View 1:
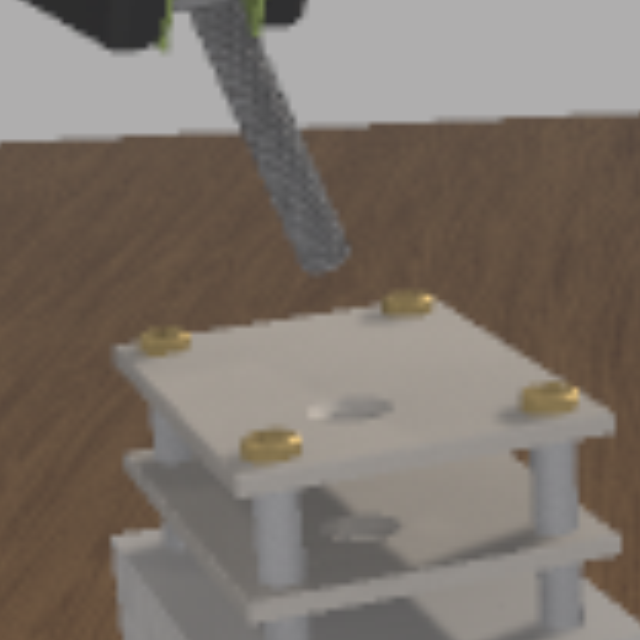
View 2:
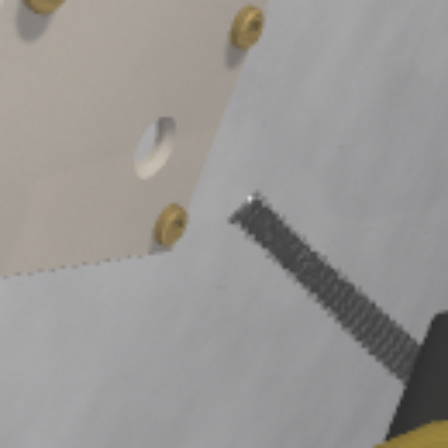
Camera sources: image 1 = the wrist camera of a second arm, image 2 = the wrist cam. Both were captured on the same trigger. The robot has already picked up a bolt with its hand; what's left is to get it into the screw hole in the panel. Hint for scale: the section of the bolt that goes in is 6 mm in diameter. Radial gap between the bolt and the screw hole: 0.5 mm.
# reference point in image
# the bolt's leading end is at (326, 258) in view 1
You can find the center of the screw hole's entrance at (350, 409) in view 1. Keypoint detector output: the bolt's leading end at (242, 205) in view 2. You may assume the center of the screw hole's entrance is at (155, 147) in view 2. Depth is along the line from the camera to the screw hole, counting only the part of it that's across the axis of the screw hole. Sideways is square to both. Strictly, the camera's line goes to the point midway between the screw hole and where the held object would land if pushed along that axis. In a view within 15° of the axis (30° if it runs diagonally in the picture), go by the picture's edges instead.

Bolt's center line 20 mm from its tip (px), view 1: (262, 113)
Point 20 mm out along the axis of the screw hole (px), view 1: (336, 235)
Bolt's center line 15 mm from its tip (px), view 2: (325, 284)
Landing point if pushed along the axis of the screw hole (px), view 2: (143, 151)
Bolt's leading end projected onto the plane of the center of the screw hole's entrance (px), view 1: (337, 403)
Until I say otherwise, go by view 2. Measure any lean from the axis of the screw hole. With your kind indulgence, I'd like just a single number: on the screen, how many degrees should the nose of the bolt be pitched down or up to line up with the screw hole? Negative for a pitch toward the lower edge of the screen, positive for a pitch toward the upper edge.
-17°
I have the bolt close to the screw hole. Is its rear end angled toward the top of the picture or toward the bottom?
Bottom
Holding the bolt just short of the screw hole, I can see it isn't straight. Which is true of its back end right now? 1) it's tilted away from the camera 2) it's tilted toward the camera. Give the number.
1
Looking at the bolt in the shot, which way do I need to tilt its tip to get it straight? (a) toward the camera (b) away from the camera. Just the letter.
b
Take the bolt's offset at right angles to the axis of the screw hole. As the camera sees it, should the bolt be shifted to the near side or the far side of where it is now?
the far side
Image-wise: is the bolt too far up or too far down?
Too far down
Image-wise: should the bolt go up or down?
Up
